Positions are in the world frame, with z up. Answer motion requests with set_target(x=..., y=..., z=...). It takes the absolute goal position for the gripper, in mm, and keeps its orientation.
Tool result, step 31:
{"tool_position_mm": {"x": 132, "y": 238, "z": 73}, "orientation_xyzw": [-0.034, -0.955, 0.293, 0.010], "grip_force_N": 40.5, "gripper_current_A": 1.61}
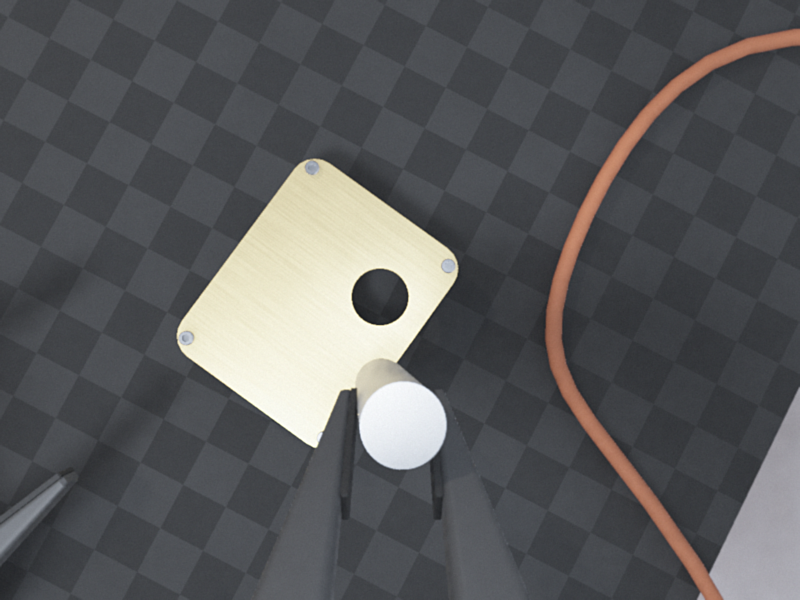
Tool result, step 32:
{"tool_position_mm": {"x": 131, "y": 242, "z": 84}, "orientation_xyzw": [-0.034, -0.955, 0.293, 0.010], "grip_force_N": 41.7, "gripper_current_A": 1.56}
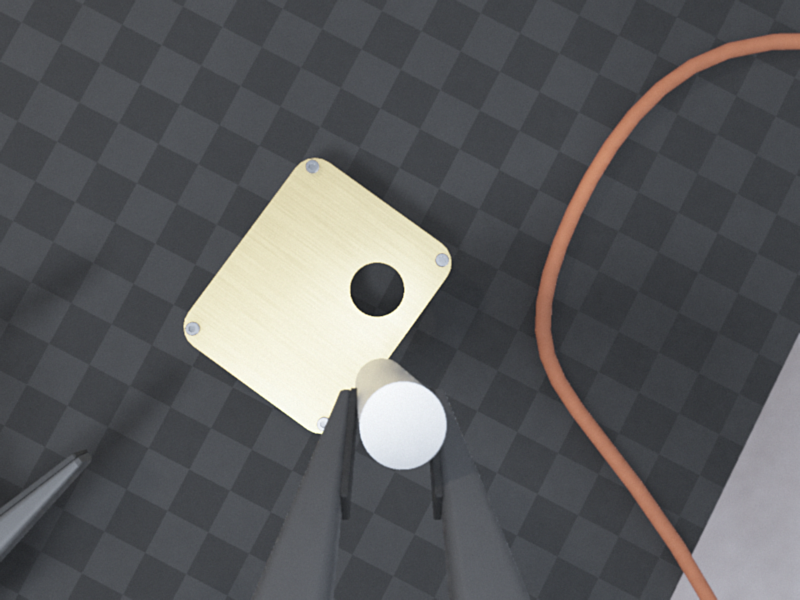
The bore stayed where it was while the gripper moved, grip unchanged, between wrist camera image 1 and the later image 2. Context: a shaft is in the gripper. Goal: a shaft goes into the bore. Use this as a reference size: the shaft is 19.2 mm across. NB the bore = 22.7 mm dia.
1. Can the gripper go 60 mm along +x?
set_target(x=191, y=242, z=84)
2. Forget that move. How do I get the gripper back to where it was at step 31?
set_target(x=132, y=238, z=73)
